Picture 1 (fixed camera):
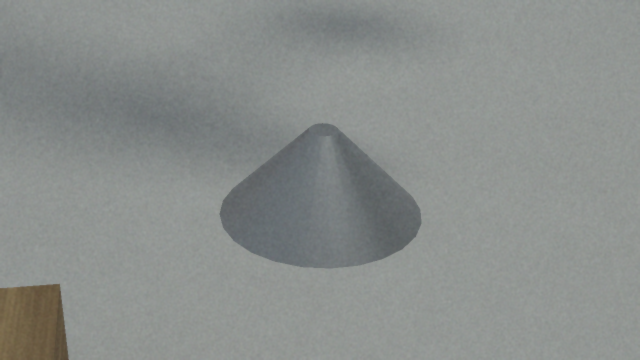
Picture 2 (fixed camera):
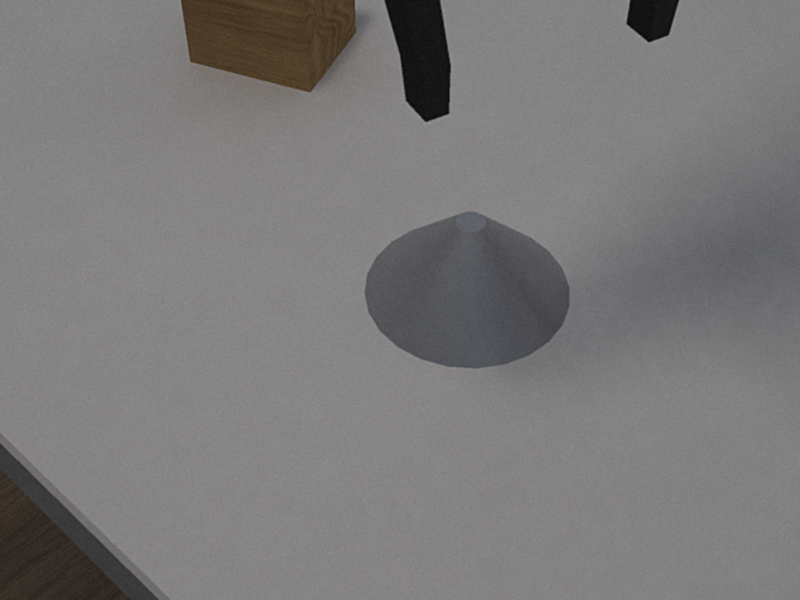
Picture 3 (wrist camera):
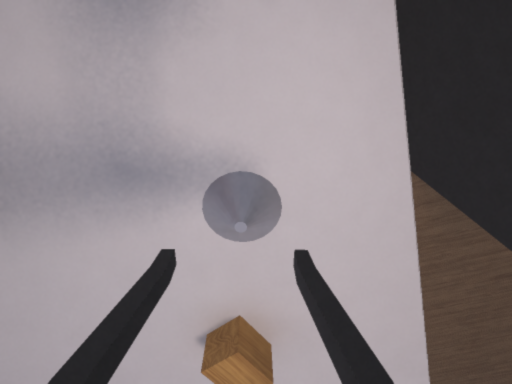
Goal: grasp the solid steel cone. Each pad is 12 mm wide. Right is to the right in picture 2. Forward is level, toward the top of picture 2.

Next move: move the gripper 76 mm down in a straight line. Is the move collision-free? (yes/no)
yes
